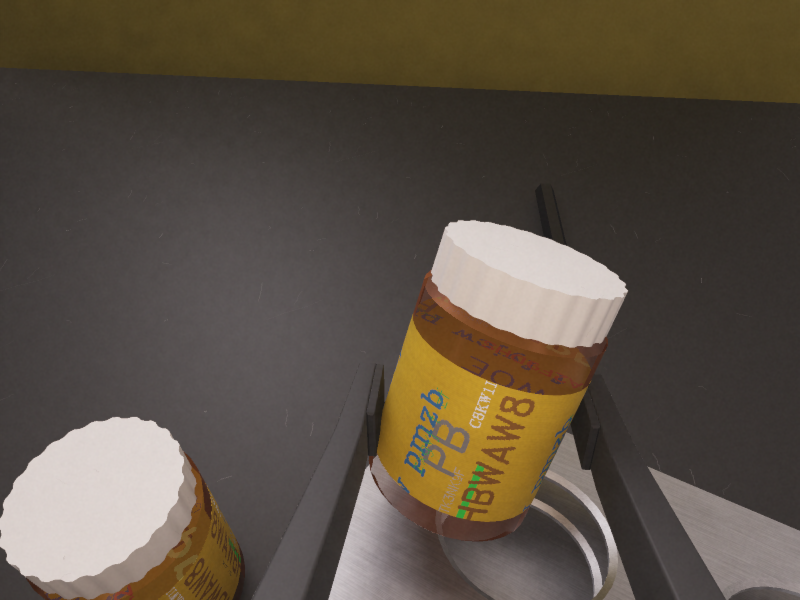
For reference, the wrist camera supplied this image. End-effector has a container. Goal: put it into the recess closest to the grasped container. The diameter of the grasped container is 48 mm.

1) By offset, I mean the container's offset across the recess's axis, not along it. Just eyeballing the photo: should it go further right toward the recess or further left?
It should go further right.
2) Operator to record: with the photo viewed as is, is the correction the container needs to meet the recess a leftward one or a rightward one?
Rightward
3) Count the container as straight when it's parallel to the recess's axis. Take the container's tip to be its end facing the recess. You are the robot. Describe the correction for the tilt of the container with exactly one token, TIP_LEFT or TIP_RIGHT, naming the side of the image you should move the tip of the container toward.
TIP_RIGHT
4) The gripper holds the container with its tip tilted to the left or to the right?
The tip is tilted to the left.
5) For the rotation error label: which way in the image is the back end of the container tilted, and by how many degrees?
Right, 6°
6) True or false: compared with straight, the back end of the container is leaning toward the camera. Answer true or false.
false
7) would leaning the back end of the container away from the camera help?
no
